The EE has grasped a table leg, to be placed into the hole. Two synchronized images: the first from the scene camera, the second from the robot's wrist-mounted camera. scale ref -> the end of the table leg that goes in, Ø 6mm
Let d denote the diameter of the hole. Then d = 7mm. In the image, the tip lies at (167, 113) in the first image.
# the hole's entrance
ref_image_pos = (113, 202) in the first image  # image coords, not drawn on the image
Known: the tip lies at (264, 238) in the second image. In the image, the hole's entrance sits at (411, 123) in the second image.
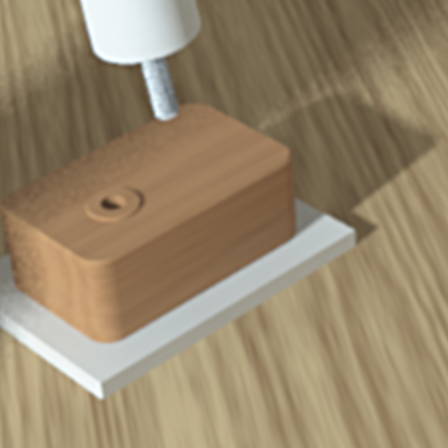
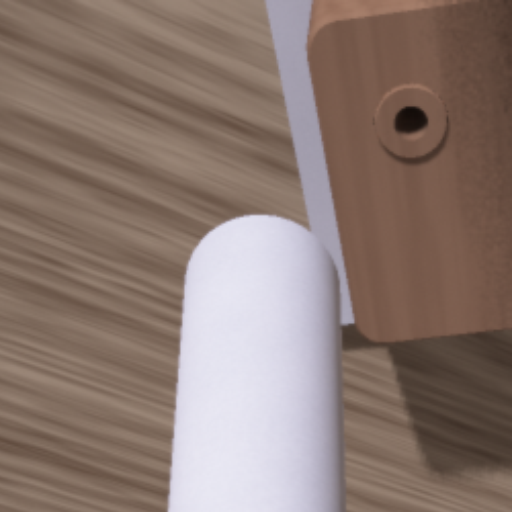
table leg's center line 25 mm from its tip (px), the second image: (263, 299)
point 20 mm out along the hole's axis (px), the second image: (412, 168)
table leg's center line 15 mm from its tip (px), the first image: (153, 59)
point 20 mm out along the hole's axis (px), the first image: (104, 138)
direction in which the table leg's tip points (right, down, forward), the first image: [0.18, 0.75, 0.63]
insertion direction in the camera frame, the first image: [0.06, 0.76, 0.64]
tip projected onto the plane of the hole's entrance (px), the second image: (278, 145)
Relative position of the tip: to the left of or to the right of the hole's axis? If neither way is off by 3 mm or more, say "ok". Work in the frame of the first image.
right
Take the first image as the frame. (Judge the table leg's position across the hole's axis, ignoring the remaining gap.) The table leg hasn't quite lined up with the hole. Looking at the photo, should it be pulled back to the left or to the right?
It should be pulled back to the left.
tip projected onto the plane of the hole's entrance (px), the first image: (182, 241)
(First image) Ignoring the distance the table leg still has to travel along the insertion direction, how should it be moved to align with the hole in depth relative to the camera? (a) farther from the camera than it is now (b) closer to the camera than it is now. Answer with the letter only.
a
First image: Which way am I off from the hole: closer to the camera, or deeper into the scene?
Closer to the camera.
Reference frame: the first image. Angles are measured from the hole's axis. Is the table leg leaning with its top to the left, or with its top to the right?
Top to the left
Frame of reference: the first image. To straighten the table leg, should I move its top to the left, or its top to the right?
Top to the right
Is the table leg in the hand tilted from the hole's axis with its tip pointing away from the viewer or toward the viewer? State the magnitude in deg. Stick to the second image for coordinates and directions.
6° away
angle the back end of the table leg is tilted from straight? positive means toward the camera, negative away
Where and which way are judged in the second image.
+6°
